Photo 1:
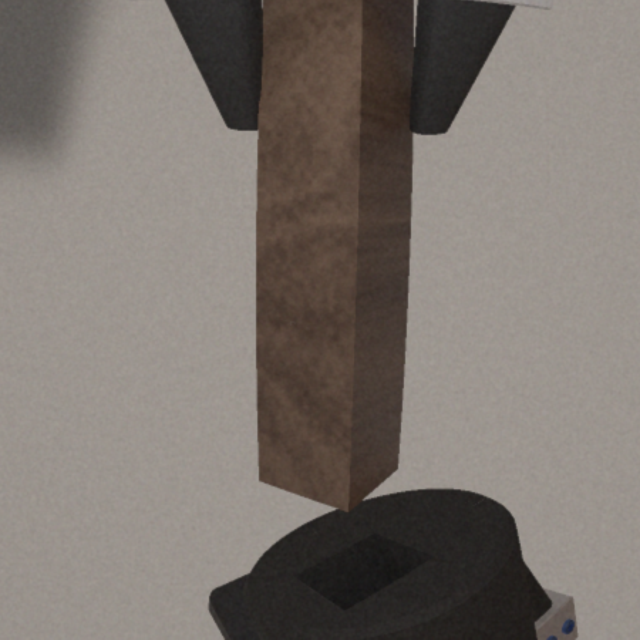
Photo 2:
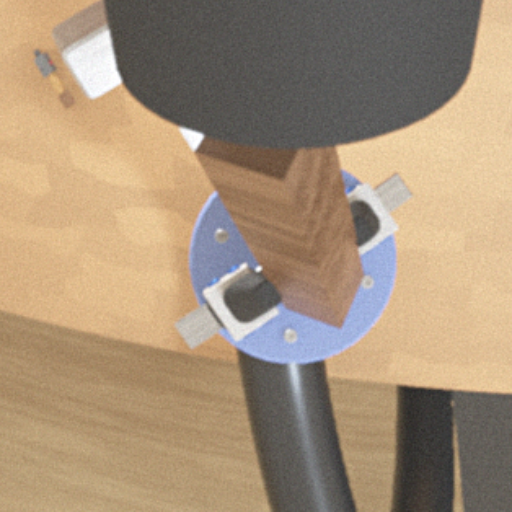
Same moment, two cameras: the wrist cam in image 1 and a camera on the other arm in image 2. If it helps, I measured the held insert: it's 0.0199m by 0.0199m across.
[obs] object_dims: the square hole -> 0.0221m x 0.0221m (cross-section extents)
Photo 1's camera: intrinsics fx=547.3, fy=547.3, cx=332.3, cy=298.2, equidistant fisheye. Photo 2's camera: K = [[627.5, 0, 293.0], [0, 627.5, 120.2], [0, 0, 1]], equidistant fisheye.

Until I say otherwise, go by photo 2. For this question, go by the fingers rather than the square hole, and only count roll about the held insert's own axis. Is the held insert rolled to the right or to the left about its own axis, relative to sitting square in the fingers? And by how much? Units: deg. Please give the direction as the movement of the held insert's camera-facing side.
32° right
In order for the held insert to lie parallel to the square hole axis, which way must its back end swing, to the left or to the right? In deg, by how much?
11° left
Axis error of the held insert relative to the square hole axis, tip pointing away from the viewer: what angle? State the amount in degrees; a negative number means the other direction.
-16
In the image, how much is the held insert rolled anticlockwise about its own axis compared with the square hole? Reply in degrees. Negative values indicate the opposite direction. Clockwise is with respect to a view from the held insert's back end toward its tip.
26
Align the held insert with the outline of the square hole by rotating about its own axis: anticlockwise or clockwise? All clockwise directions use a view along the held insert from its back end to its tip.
clockwise
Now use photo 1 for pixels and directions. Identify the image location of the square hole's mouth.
(360, 564)
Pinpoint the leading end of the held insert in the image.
(330, 475)
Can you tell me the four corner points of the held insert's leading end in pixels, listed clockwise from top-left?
(258, 481), (316, 446), (398, 469), (348, 512)
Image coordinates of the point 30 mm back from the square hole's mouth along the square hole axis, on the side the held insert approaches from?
(320, 434)
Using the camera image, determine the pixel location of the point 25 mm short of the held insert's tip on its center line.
(333, 354)
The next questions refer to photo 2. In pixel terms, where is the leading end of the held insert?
(259, 124)
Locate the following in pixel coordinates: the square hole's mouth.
(258, 29)
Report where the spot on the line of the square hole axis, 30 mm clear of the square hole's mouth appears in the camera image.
(263, 157)
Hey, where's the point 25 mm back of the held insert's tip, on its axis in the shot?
(283, 187)
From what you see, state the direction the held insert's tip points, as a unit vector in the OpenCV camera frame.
[-0.18, -0.58, -0.80]
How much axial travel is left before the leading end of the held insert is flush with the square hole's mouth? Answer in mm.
21.4 mm
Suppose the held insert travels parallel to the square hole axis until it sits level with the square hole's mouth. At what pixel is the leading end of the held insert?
(255, 29)
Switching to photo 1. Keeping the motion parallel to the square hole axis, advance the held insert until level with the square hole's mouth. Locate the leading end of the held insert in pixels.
(359, 565)
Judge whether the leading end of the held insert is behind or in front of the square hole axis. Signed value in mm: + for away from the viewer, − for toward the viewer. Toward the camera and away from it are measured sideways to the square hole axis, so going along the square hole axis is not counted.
-0.2
